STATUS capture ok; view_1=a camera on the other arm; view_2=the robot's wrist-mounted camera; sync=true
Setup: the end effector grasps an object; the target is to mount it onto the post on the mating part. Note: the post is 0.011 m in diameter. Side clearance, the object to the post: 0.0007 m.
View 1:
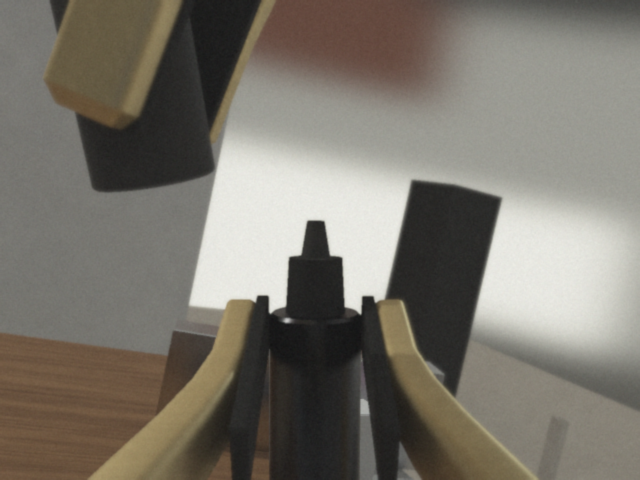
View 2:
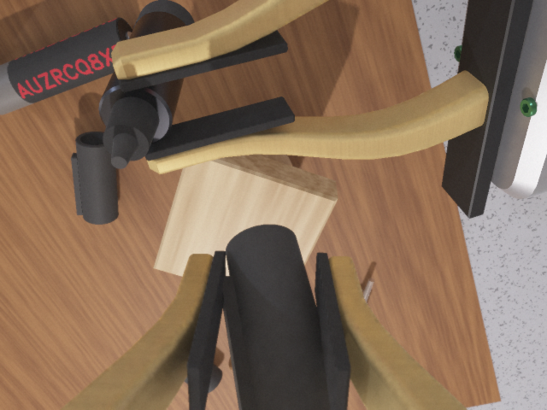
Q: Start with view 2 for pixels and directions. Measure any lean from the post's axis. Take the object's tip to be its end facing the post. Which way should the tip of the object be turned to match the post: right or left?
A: Right

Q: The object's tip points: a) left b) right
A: a

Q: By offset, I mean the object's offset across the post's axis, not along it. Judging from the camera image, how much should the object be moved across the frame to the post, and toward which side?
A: 33.0 mm toward the left

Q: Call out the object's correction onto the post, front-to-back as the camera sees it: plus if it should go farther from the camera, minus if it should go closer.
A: -11.2 mm

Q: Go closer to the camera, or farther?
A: Closer.

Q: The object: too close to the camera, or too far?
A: Too far

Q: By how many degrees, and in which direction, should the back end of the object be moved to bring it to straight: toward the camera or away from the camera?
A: 3.3°, toward the camera
